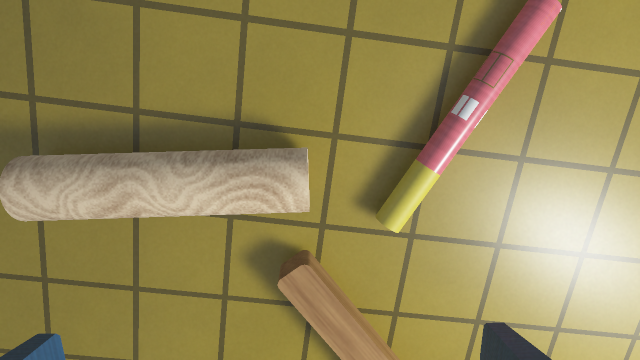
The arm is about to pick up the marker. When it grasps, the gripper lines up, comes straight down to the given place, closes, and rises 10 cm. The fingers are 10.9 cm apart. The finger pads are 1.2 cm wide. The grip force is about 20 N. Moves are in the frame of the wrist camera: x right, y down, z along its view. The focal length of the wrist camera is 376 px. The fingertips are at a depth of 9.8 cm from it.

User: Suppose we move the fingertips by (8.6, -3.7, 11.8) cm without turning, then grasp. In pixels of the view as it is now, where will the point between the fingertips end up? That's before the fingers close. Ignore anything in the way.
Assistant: (450, 191)

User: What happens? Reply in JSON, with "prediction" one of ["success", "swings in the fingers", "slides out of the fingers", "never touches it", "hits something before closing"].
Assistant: {"prediction": "success"}

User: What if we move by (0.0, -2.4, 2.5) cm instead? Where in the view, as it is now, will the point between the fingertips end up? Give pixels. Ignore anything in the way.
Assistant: (284, 239)
